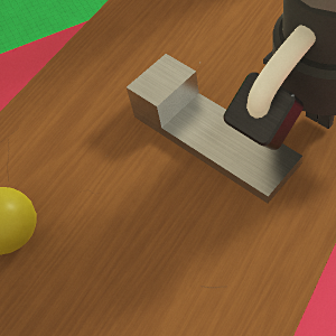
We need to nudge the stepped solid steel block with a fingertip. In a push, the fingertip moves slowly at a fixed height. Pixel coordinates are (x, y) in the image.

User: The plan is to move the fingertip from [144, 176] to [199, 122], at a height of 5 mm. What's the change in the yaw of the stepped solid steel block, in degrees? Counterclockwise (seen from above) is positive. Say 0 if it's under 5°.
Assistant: 0
